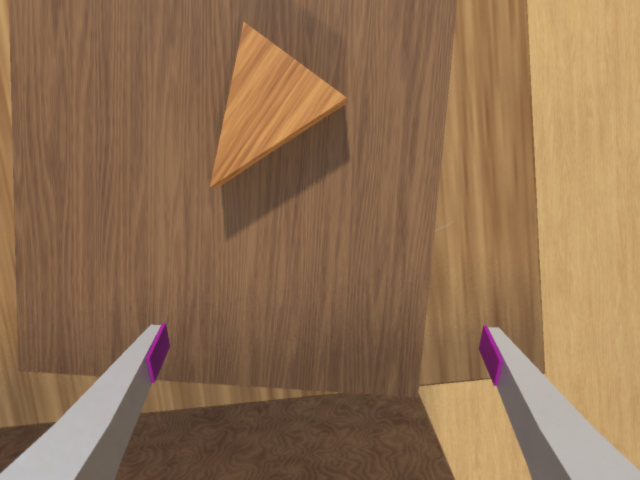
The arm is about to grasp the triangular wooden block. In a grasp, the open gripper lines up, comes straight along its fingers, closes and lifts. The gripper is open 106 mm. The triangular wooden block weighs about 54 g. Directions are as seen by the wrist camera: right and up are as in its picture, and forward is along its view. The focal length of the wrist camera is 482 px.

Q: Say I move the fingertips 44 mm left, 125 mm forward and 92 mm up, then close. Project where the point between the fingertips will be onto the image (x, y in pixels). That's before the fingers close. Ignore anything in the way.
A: [249, 141]

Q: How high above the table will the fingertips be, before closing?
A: 18 mm

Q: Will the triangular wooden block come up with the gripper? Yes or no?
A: Yes

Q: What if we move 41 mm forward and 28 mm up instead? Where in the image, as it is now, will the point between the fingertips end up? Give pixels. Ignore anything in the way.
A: [323, 249]

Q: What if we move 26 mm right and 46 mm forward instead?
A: [383, 314]
